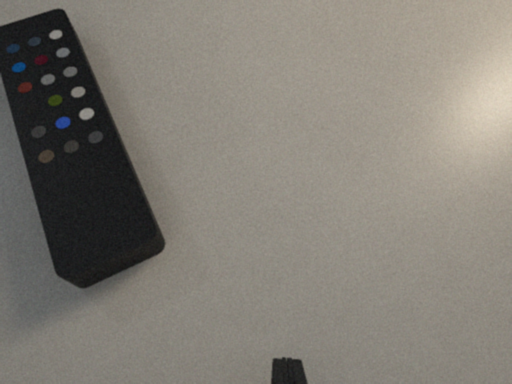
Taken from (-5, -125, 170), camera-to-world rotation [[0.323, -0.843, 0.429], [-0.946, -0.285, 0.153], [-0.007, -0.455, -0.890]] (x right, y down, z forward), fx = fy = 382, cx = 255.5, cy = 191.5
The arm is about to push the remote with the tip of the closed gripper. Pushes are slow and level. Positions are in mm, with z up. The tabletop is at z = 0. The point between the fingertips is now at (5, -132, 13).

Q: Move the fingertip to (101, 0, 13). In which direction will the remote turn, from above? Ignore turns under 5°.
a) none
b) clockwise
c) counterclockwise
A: a
